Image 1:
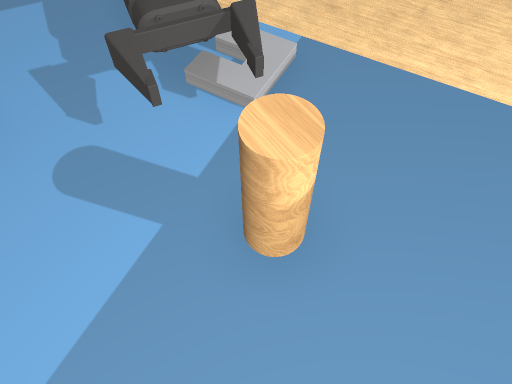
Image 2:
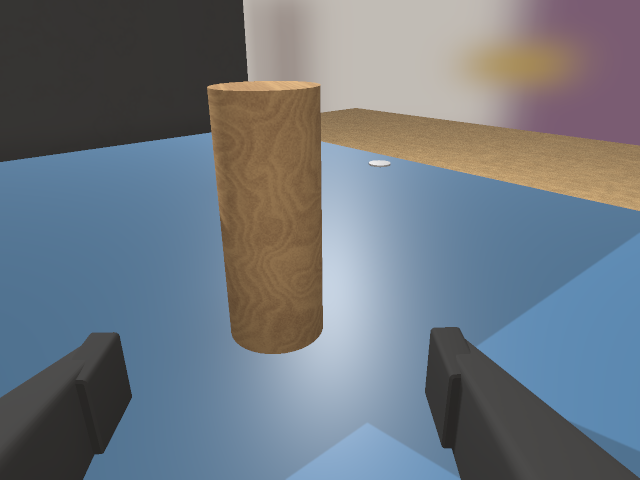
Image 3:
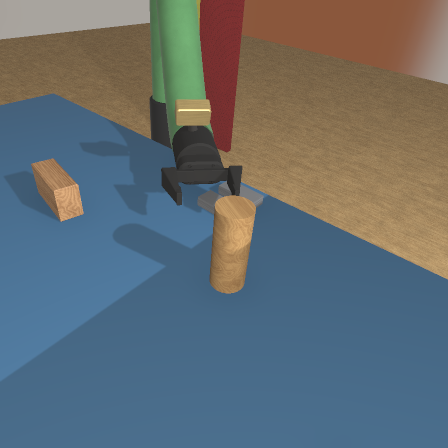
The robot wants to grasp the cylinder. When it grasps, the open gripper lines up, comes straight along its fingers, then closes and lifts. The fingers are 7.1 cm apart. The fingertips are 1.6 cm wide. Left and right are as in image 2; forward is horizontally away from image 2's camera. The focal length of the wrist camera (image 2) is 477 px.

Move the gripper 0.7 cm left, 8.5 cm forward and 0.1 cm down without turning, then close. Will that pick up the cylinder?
No

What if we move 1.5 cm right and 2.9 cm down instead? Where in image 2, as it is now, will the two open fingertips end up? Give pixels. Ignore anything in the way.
(202, 457) and (475, 452)

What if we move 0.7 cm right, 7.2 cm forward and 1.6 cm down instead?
(220, 282) and (404, 280)

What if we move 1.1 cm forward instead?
(142, 339) and (418, 335)
